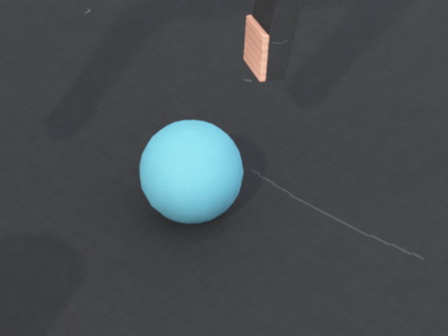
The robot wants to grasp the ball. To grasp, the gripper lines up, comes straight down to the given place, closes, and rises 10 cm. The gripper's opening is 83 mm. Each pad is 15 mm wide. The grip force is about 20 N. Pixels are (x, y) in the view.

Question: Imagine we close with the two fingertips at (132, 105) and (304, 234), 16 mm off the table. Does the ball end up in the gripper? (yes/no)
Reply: yes
